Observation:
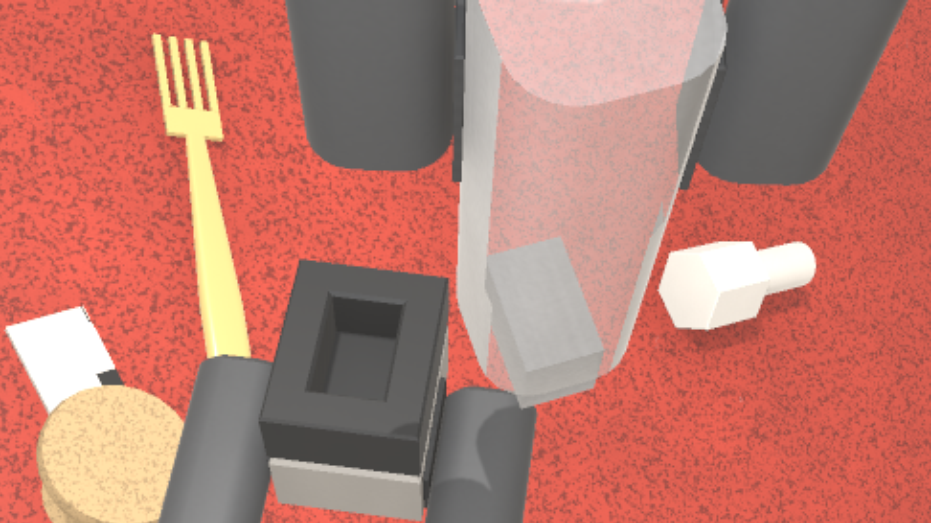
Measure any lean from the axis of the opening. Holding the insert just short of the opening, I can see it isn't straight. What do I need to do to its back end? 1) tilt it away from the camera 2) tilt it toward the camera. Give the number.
1
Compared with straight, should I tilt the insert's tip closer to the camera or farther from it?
Closer to the camera.
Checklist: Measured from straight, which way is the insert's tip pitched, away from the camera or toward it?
The tip is pitched 10° away from the camera.
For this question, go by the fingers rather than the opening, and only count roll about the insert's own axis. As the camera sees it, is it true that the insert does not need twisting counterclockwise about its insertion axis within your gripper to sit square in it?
Yes
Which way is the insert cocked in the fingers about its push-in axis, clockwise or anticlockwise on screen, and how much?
anticlockwise, 19°
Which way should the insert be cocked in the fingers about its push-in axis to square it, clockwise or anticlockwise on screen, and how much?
clockwise, 19°
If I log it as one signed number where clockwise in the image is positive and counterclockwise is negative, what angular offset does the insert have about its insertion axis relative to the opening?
-26°
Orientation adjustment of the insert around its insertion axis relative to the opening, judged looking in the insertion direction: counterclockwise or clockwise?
clockwise
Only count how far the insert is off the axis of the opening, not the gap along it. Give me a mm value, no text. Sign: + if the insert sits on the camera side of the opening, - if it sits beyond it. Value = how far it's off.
6.9
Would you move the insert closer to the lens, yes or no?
No
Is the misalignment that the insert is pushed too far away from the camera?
No
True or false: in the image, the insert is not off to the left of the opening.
True
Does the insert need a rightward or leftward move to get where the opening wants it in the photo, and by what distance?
Leftward, 23.5 mm
